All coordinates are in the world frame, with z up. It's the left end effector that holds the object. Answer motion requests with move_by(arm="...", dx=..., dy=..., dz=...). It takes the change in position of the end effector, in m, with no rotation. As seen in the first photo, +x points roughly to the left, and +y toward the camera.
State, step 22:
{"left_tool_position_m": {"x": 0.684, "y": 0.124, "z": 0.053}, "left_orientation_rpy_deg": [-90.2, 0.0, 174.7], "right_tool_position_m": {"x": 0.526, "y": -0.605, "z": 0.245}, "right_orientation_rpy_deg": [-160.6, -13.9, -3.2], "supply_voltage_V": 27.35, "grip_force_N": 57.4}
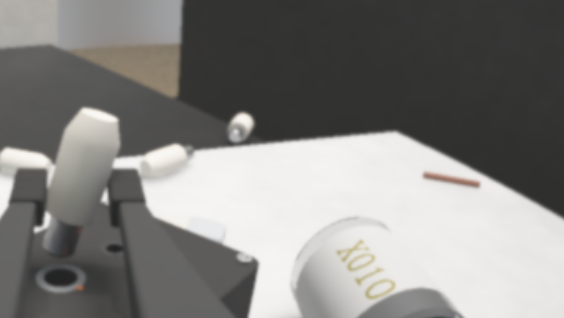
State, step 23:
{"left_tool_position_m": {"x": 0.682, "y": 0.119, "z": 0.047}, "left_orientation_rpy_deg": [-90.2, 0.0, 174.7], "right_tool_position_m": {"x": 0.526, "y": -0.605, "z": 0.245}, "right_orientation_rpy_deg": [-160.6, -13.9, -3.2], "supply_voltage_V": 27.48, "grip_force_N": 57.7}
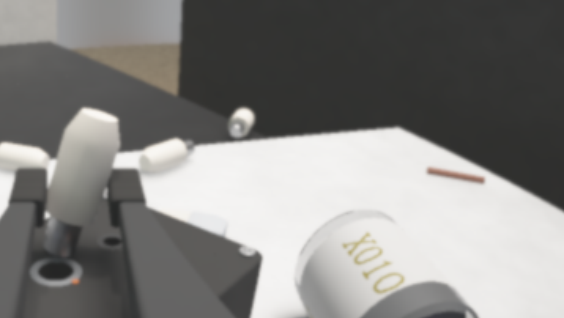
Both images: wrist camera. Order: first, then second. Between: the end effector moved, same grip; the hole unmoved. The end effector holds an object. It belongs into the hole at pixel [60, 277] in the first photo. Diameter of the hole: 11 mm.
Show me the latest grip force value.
57.7 N

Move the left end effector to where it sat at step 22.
move_by(arm="left", dx=0.002, dy=0.005, dz=0.006)

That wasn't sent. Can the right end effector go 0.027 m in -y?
move_by(arm="right", dx=0.000, dy=-0.027, dz=0.000)
